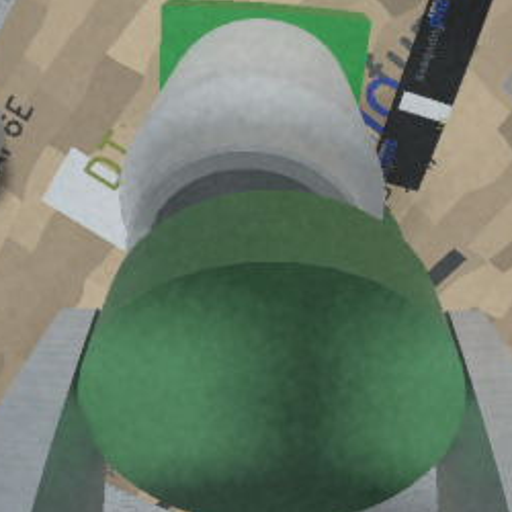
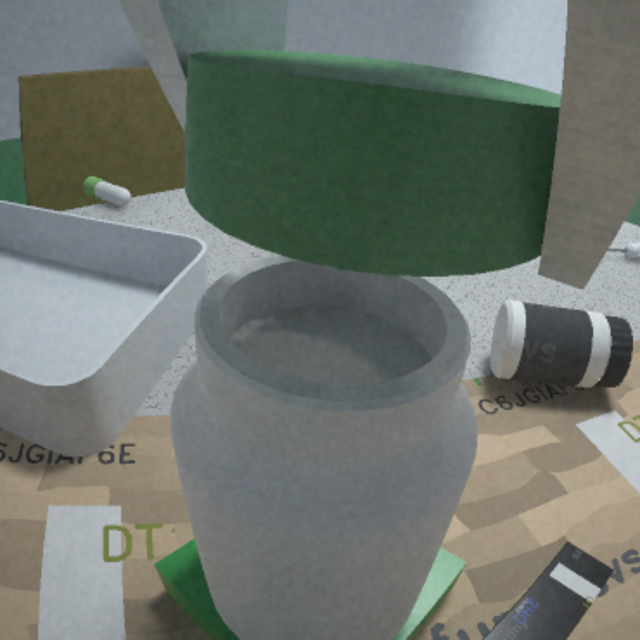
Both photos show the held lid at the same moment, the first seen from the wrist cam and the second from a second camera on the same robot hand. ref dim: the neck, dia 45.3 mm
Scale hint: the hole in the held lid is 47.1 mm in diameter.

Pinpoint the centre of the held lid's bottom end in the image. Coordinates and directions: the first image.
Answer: (272, 341)
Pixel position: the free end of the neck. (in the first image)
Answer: (246, 261)
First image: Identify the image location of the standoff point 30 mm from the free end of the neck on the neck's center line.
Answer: (238, 377)
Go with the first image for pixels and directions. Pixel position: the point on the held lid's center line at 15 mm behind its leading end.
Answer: (271, 415)
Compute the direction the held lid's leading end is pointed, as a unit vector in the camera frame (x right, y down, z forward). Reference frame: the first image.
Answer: [0.01, -0.61, 0.79]
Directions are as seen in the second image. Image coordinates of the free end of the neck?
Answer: (334, 310)
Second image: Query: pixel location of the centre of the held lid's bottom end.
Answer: (374, 189)
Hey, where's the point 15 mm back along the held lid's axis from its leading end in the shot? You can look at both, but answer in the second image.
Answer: (388, 82)
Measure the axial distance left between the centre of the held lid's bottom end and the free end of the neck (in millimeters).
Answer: 22 mm
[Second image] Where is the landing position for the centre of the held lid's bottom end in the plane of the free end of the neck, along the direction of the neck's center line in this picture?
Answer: (357, 322)
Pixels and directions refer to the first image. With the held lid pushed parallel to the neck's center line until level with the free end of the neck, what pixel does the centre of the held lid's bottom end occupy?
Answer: (272, 262)
